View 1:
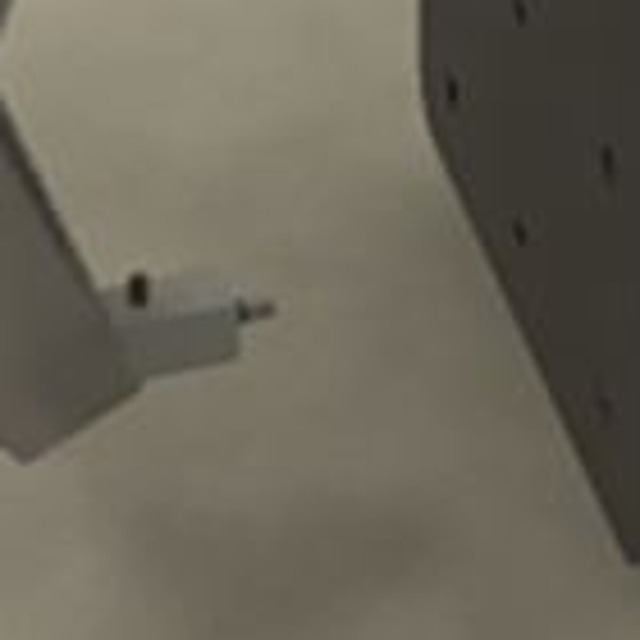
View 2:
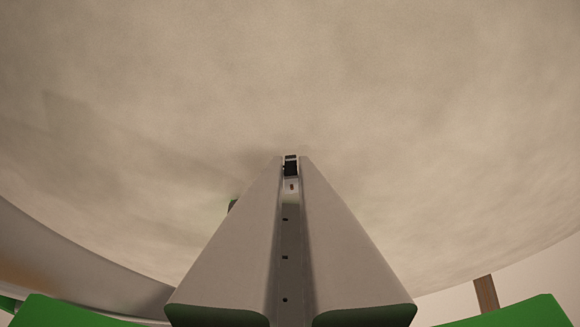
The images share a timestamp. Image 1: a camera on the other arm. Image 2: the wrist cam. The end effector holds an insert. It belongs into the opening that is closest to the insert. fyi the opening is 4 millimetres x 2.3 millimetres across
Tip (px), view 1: [270, 304]
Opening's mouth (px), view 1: [520, 234]
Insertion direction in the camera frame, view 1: [0.95, -0.14, 0.27]
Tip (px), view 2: [290, 192]
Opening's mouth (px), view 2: [285, 219]
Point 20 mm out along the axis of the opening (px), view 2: [289, 203]
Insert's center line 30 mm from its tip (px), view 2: [290, 162]
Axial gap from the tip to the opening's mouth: 27 mm
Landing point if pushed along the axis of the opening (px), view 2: [284, 215]
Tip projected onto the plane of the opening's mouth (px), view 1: [520, 256]
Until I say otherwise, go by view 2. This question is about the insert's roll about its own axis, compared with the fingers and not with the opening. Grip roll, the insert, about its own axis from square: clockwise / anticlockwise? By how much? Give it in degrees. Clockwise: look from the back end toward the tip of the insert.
Unclear from this view: somewhere between 0° and 48° anticlockwise. I'd look again from closer, or from another side.
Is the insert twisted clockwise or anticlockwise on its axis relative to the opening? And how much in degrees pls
Hard to tell from this view: somewhere between 4° clockwise and 44° anticlockwise. A closer look or another angle would help.
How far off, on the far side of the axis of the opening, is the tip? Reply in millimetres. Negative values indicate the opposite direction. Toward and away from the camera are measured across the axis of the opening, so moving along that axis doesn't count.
3
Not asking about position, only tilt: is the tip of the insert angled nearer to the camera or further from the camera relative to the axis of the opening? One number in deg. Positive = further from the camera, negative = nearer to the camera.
8
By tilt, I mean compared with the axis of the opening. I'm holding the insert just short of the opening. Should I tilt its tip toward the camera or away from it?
Toward the camera.
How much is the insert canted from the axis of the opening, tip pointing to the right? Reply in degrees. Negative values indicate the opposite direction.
7
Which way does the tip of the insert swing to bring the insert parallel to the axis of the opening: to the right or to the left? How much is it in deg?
Left, 7°
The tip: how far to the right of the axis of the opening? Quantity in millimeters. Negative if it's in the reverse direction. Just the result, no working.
-1
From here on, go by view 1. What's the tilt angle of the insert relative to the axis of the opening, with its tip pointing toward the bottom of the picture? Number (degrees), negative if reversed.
-1
